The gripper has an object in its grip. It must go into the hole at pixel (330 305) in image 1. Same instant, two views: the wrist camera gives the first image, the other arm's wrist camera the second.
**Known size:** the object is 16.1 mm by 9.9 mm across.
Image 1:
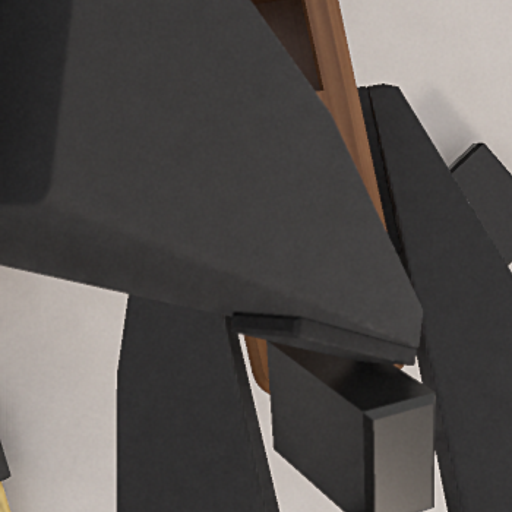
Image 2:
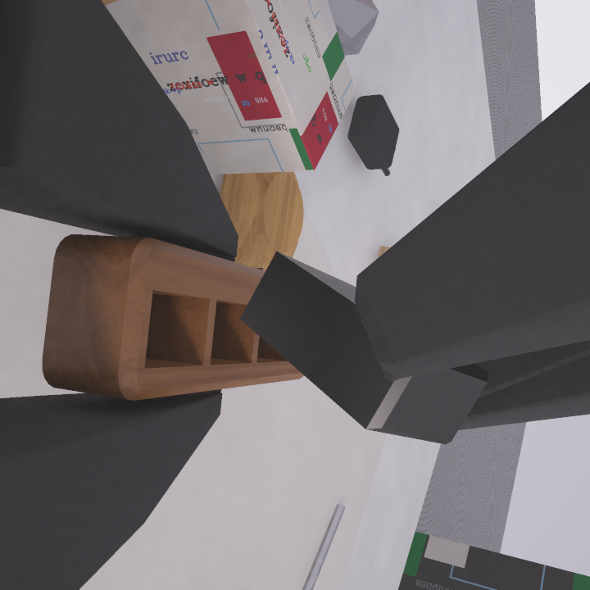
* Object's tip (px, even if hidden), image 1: (300, 385)
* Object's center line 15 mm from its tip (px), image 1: (356, 428)
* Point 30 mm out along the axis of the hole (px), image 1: (331, 299)
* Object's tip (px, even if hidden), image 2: (295, 298)
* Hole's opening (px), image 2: (180, 330)
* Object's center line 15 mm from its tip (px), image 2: (367, 351)
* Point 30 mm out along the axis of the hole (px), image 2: (354, 349)
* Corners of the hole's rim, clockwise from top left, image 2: (152, 290), (210, 298), (203, 365), (144, 368)
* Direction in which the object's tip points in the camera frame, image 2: [-0.57, -0.42, 0.70]
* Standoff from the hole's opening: 23.8 mm
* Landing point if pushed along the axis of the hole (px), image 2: (148, 286)
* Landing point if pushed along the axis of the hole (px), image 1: (303, 378)

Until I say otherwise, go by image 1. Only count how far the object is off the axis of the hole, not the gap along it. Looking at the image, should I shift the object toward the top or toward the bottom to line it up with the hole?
Shift it toward the top of the image.

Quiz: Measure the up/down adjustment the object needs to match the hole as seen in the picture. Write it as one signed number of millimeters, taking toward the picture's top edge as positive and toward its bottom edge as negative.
+11.4 mm

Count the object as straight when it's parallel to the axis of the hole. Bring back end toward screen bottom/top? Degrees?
Toward screen top, 19°

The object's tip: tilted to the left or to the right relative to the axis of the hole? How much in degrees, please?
28° left

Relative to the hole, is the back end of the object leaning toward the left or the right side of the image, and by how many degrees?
Toward the right side, 28 degrees

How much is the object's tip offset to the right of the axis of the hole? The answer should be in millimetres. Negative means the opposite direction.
-4.3

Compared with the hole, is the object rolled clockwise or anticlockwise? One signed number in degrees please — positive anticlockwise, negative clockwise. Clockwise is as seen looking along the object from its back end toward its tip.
-4

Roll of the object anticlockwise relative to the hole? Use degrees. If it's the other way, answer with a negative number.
-4

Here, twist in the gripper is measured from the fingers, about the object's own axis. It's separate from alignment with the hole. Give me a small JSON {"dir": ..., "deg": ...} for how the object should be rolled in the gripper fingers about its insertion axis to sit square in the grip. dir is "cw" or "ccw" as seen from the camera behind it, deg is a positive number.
{"dir": "cw", "deg": 21}
